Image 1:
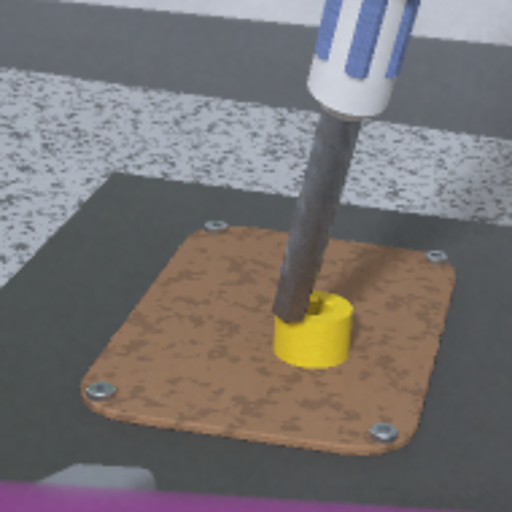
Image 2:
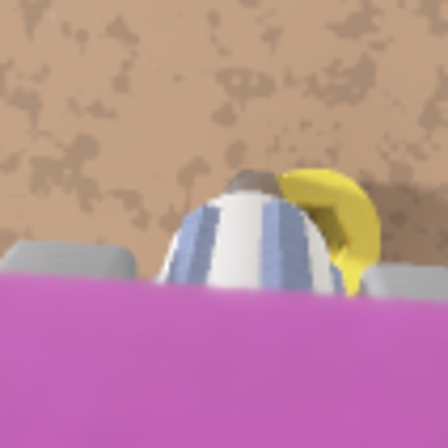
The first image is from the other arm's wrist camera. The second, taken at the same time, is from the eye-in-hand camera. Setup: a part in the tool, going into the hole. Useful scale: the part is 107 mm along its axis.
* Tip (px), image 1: [288, 313]
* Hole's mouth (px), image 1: [314, 306]
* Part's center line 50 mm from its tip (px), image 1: [350, 82]
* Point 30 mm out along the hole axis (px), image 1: [323, 156]
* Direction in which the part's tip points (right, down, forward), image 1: [-0.27, 0.66, 0.70]
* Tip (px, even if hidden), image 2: [253, 198]
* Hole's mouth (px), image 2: [314, 237]
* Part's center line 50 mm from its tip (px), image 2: [248, 277]
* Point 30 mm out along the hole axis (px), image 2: [391, 222]
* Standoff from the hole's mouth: 1 mm
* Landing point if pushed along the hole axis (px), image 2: [251, 199]
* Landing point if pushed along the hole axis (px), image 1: [288, 318]

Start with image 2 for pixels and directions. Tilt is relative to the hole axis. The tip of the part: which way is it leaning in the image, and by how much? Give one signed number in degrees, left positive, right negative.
-13°

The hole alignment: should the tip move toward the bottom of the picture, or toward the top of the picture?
Down

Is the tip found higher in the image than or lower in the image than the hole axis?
Higher

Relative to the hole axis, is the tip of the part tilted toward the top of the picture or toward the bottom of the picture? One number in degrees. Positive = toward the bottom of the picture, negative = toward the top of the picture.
-11

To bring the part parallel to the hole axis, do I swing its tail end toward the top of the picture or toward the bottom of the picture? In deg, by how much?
Up, 11°

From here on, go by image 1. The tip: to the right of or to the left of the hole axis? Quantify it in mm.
Left, 5 mm

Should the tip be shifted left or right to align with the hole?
Right

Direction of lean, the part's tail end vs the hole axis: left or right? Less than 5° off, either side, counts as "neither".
Right

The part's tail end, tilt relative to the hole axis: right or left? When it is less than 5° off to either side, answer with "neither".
Right
